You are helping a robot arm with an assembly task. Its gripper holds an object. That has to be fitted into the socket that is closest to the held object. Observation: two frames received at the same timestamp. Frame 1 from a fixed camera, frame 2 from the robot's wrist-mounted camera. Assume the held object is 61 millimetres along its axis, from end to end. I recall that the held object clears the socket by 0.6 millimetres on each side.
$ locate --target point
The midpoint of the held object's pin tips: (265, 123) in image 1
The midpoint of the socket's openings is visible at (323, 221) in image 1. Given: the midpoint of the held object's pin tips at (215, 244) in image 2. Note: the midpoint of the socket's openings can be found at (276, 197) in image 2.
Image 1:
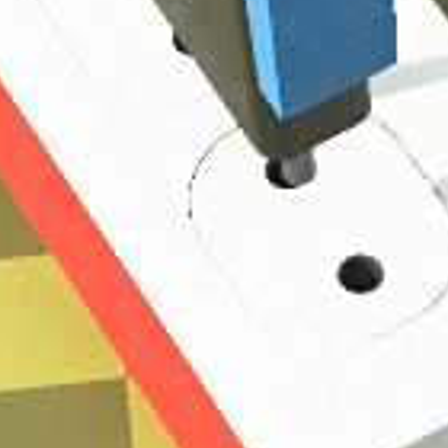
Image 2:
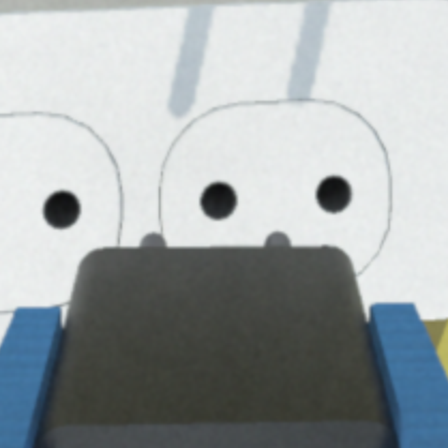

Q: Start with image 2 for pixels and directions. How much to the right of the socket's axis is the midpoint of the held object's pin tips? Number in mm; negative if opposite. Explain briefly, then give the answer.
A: Leading end at (215, 244), socket at (276, 197)
Gap along the axis ≈ 11.2 mm
Pushed straight in, it lands at (211, 215)
Its miss has a component of 67.5 px to the left
Scale that way ≈ 6.17 px/mm
Offset = 67.5 / 6.17 = 10.9 mm
Answer: -10.9

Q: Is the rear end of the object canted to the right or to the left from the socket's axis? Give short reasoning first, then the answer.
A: Leading end at (215, 244)
30 mm back along its center line: (215, 352)
If it were straight, that would be at (228, 342)
The difference has a component of 14.3 px to the left
At about 7.97 px/mm, that's 14.3 / 7.97 = 1.8 mm
Its rear end leans asin(1.8 / 30) = 3° that way, so its leading end points to the right
Answer: Left

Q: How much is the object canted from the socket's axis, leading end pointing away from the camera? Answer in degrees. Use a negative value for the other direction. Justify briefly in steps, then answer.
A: Leading end at (215, 244)
30 mm back along its center line: (215, 352)
If it were straight, that would be at (228, 342)
The difference has a component of 6.5 px further from the camera
At about 8.15 px/mm, that's 6.5 / 8.15 = 0.8 mm
Its rear end leans asin(0.8 / 30) = 2° that way, so its leading end points nearer to the camera
Answer: -2
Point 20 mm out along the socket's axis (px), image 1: (321, 135)
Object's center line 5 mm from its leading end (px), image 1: (262, 100)
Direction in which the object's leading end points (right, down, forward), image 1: [0.09, 0.50, 0.86]
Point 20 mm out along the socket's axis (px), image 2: (291, 248)
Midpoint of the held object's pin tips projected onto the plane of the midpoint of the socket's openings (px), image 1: (268, 171)

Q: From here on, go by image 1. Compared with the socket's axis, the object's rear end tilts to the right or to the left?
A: Left
